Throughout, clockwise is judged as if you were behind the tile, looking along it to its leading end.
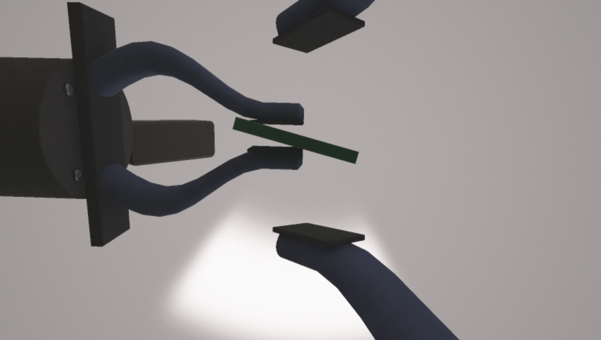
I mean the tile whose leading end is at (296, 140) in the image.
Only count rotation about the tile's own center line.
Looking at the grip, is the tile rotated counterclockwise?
yes
